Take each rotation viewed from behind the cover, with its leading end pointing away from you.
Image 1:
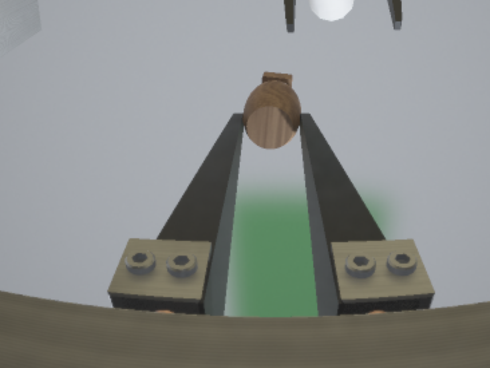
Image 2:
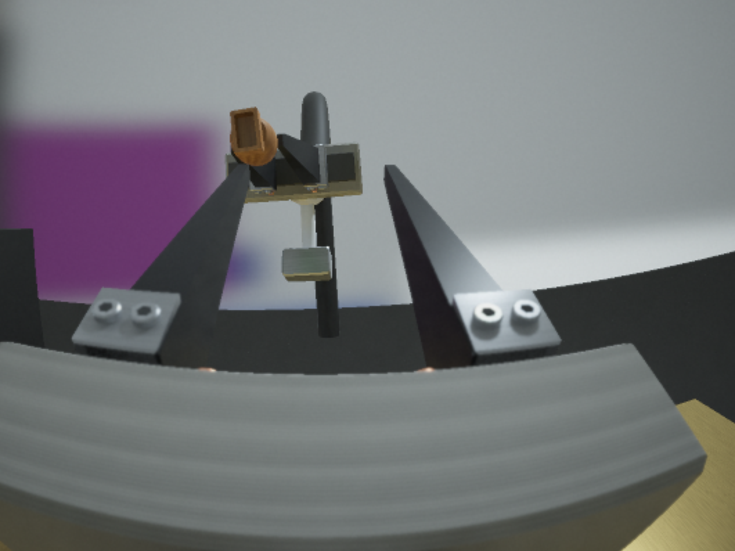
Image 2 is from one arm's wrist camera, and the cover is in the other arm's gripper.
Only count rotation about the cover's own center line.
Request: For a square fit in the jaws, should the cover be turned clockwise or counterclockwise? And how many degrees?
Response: counterclockwise, 5°
